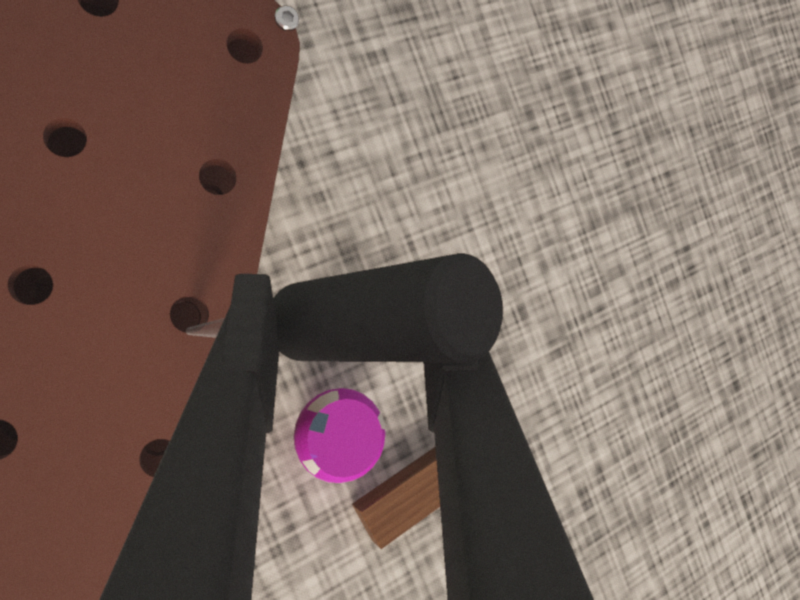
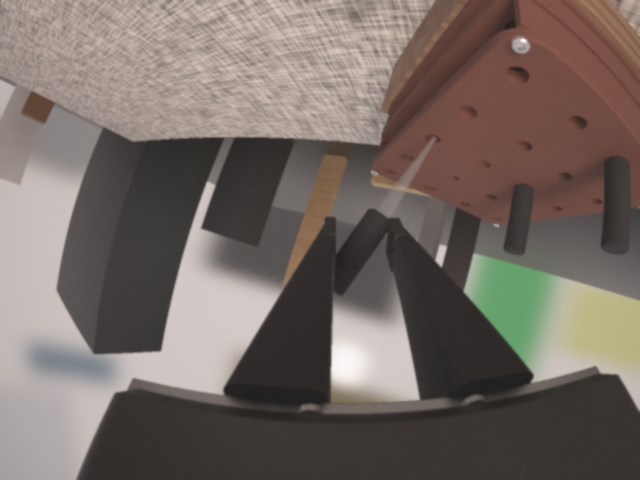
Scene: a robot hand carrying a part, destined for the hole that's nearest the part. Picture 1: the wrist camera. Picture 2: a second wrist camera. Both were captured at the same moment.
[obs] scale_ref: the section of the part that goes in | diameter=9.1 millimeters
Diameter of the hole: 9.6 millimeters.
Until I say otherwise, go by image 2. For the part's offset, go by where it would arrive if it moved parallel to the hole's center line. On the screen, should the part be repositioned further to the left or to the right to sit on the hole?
It should be repositioned further to the left.
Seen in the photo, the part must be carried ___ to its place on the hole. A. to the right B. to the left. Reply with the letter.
B
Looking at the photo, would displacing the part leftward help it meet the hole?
Yes
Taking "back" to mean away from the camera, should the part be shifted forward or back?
back
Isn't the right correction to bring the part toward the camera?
No
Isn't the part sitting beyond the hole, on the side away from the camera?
No
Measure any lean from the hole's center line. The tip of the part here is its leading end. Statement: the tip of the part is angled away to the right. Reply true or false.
true
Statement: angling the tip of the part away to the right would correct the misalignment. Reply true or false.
false
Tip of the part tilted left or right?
Right
